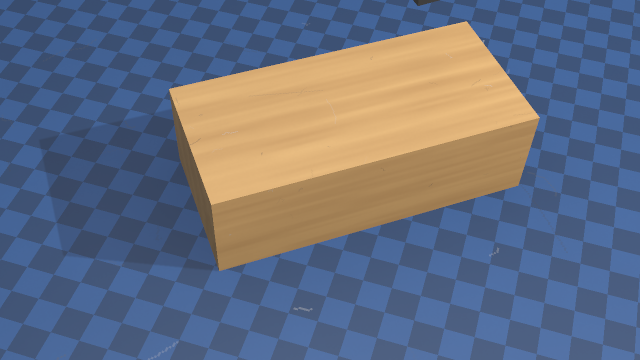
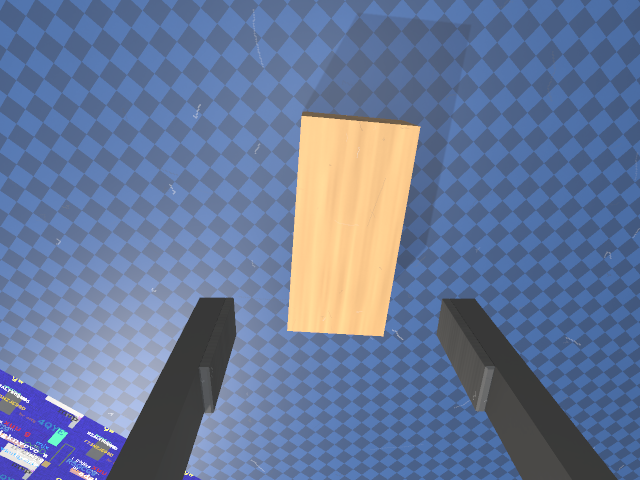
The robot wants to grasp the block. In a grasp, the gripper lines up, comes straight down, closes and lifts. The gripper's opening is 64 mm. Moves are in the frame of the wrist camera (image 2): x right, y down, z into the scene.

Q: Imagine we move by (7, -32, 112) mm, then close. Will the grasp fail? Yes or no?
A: No
